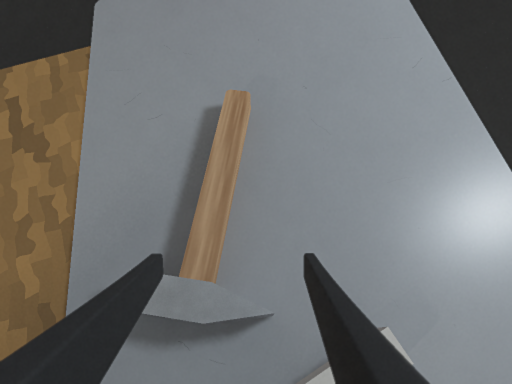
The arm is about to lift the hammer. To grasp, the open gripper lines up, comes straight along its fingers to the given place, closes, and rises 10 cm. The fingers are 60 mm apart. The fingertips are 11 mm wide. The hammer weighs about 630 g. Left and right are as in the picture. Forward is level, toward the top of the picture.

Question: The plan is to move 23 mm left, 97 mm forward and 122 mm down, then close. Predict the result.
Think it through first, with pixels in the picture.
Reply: Open fingertips: (187, 187) and (253, 187)
Their height above the table: 10 mm
Way in: clear.
The fingers overlap it by 18 mm from their tips.
Width at the pads: 28 mm
Once gripped, the pads press on it about 10° from head-on.
Weight: about 630 g
Center of mass: (191, 285)
That's more twist than the pads can resist.
Answer: It swings in the fingers, since they grip too far from its center of mass.

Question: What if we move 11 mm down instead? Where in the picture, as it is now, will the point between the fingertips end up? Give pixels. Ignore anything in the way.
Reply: (234, 269)

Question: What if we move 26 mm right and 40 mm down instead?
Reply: (285, 281)
